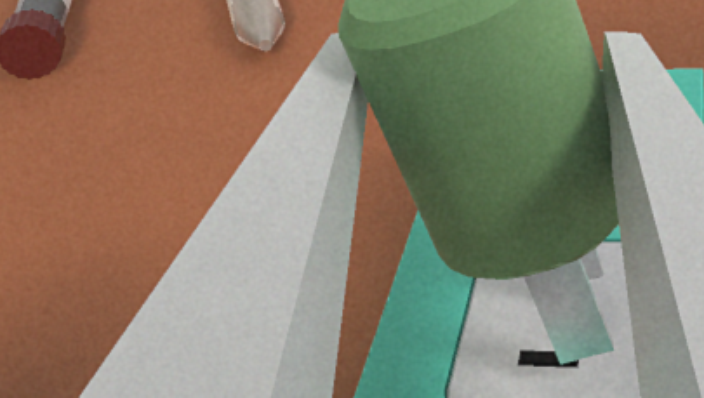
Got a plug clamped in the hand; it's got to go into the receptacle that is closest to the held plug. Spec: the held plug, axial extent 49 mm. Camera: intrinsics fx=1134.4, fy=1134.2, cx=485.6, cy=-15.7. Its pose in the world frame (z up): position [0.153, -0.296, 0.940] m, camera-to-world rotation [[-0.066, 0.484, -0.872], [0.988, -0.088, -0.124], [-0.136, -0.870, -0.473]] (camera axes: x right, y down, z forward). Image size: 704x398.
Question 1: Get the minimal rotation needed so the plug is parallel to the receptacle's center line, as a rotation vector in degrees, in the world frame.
[-12, 3, 0]
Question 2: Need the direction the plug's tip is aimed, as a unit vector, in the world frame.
[0.05, 0.20, -0.98]
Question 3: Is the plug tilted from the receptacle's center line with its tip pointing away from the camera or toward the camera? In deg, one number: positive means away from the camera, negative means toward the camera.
-4
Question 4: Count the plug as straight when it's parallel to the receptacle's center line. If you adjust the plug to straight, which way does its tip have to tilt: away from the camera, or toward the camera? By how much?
Away from the camera, 4 degrees
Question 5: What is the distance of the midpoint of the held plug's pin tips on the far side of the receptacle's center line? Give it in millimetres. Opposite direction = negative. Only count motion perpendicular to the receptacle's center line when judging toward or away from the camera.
-4.1
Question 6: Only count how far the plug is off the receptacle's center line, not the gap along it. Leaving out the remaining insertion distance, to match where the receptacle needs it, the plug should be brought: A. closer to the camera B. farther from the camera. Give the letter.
B
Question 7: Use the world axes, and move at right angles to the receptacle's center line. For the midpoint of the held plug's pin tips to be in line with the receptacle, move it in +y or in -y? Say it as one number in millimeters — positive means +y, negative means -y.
-3.9
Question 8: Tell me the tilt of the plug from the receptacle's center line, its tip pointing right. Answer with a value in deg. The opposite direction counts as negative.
11
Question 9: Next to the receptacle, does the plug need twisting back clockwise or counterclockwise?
clockwise
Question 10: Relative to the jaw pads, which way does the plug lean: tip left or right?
Right
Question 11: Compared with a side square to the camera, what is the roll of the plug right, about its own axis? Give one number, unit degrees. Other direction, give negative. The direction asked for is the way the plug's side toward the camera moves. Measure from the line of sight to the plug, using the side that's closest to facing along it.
-11
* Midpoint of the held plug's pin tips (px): [583, 316]
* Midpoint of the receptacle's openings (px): [555, 318]
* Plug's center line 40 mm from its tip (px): [469, 30]
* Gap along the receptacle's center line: 4.0 mm
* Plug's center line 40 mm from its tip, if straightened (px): [546, 26]
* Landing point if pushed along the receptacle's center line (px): [587, 340]
